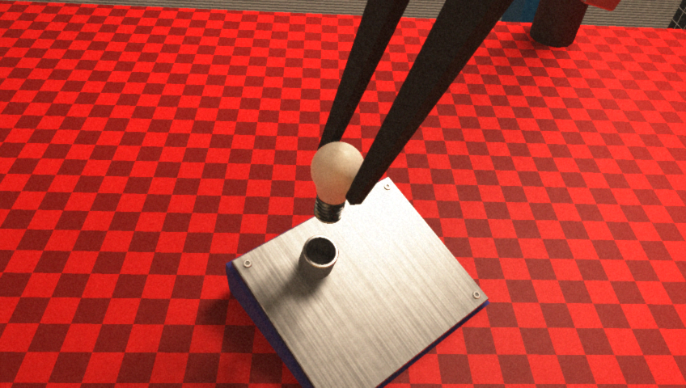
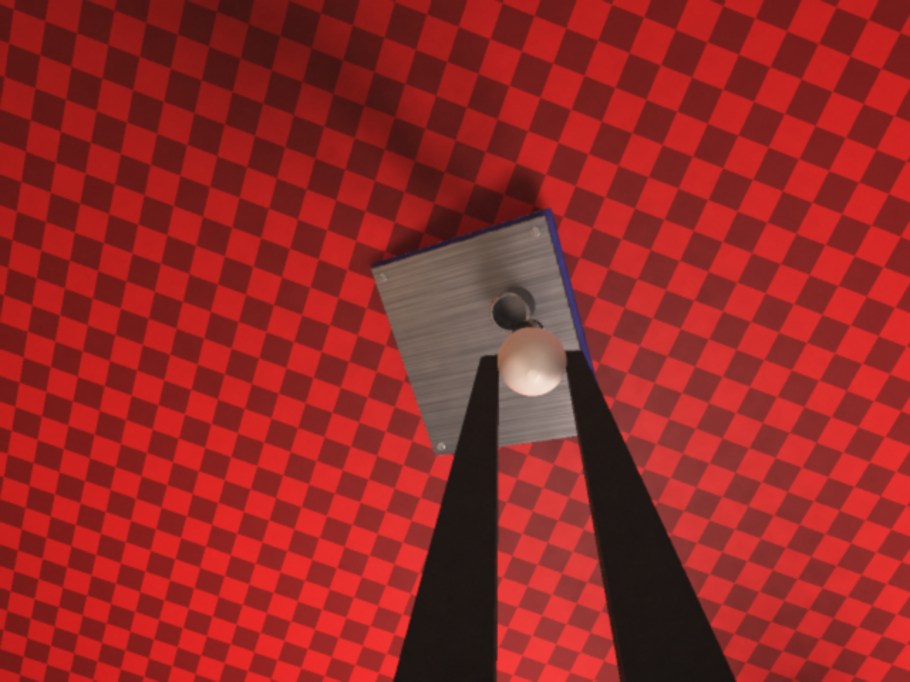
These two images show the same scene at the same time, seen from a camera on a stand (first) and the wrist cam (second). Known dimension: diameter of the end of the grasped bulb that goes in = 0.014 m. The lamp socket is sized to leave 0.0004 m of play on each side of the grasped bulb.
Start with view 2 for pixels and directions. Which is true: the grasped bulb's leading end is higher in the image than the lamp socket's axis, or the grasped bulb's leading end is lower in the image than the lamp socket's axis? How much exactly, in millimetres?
3.8 mm lower
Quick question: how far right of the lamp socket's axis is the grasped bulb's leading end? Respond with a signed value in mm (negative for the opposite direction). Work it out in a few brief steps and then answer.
Leading end at [528, 334], lamp socket at [509, 313]
Gap along the axis ≈ 15.5 mm
Pushed straight in, it lands at [535, 324]
Its miss has a component of 26.6 px right
Scale that way ≈ 2.34 px/mm
Offset = 26.6 / 2.34 = 11.4 mm
Answer: +11.4
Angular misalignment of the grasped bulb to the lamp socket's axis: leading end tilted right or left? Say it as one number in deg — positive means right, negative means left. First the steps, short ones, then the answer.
Leading end at [528, 334]
30 mm back along its center line: [531, 362]
If it were straight, that would be at [513, 359]
The difference has a component of 17.8 px right
At about 2.92 px/mm, that's 17.8 / 2.92 = 6.1 mm
Its rear end leans asin(6.1 / 30) = 12° that way, so its leading end points left
Answer: -12
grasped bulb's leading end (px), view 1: [327, 213]
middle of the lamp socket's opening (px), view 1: [321, 250]
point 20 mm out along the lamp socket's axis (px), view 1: [329, 231]
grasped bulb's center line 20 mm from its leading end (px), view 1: [334, 183]
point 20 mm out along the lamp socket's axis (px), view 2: [498, 326]
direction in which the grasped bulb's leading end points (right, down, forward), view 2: [0.10, -0.33, 0.94]
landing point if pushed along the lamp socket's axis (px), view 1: [321, 228]
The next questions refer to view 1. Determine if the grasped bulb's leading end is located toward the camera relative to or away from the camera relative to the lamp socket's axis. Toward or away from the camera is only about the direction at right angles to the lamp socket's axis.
away
